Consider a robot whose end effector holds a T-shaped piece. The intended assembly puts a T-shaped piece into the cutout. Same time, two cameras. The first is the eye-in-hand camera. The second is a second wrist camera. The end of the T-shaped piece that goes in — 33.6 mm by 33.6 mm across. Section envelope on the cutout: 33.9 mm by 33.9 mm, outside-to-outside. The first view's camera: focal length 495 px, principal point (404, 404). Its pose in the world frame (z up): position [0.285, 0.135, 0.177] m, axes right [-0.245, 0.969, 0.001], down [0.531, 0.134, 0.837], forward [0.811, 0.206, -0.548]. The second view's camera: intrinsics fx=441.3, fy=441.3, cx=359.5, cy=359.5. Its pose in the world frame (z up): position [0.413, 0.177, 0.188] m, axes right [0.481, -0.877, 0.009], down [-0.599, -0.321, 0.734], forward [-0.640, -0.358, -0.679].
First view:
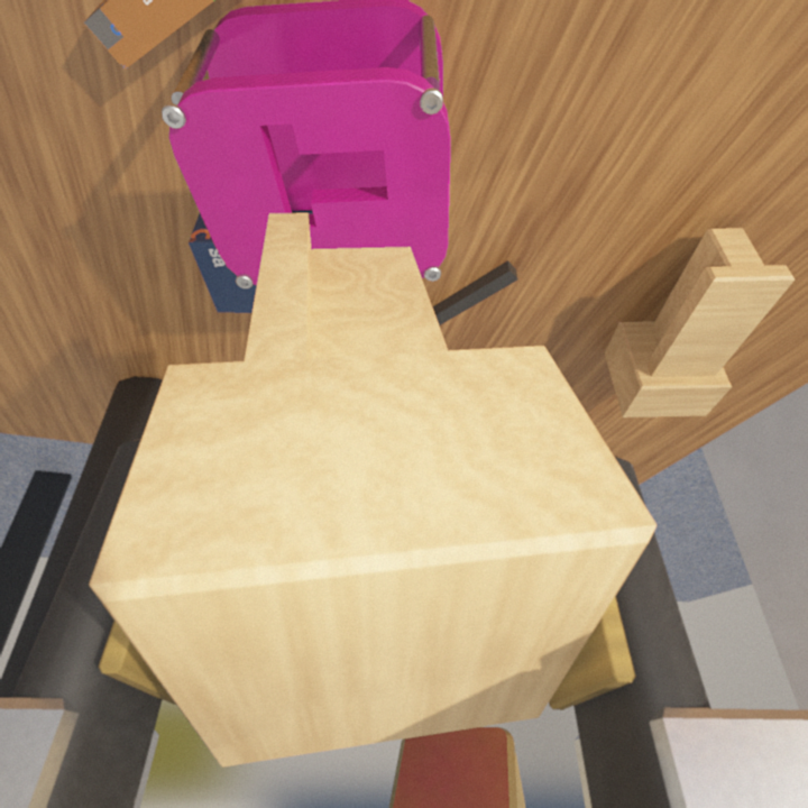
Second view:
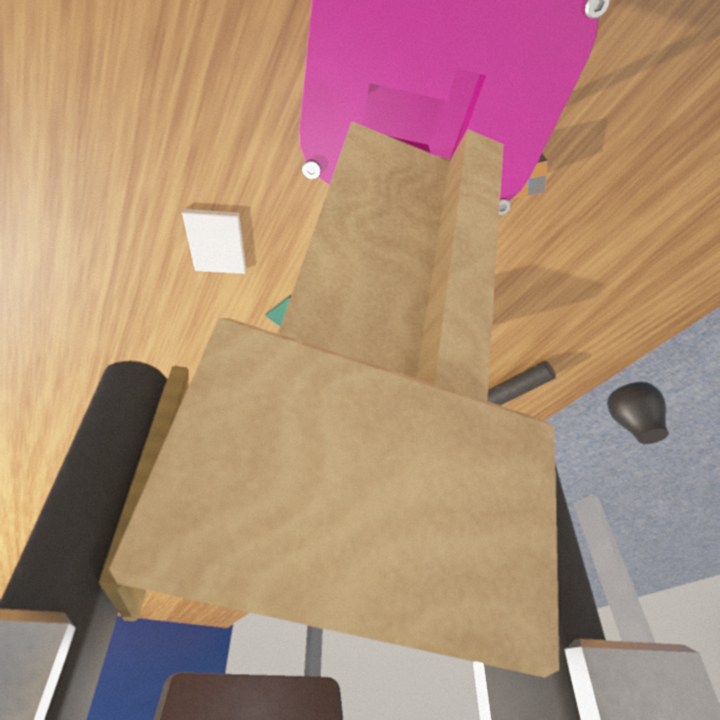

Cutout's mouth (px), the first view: (330, 178)
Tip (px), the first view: (344, 276)
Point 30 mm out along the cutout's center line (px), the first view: (321, 243)
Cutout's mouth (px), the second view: (415, 122)
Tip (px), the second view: (407, 172)
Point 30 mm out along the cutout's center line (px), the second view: (425, 163)
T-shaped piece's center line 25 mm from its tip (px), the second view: (391, 244)
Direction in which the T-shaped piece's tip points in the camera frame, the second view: [0.20, -0.85, 0.48]
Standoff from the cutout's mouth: 42 mm
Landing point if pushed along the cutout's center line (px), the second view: (396, 113)
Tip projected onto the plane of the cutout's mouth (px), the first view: (353, 181)

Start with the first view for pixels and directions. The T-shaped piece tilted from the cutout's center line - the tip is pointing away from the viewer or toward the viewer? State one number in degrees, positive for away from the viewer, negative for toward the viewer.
17

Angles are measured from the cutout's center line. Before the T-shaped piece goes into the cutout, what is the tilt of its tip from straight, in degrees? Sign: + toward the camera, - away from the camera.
-17°

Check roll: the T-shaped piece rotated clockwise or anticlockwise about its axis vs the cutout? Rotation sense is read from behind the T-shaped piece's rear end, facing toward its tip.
Clockwise
